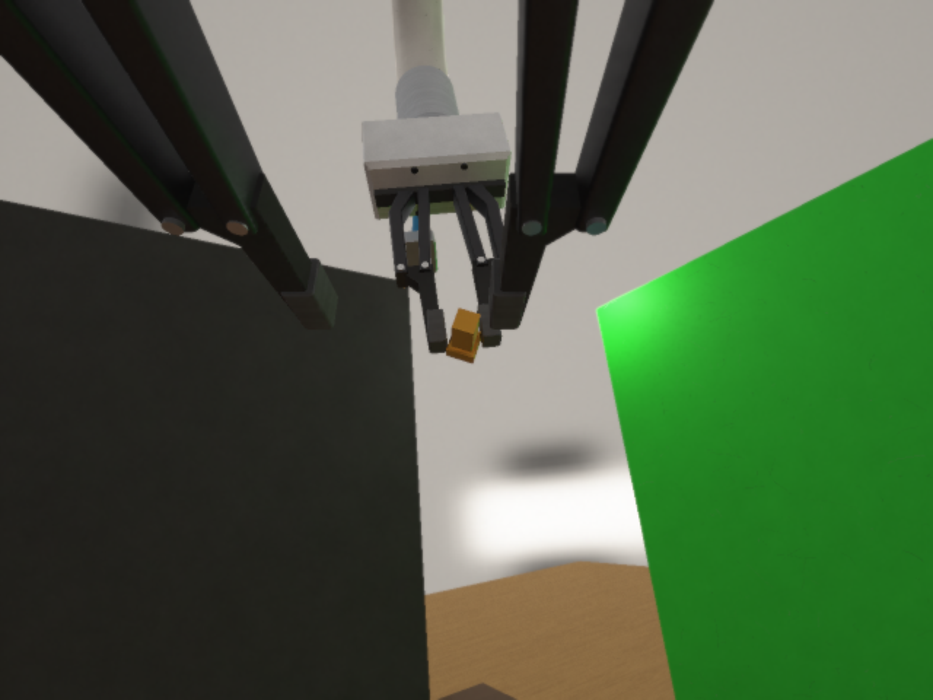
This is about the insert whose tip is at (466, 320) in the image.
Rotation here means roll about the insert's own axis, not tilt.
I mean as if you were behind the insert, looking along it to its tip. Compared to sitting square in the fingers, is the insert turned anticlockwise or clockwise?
anticlockwise
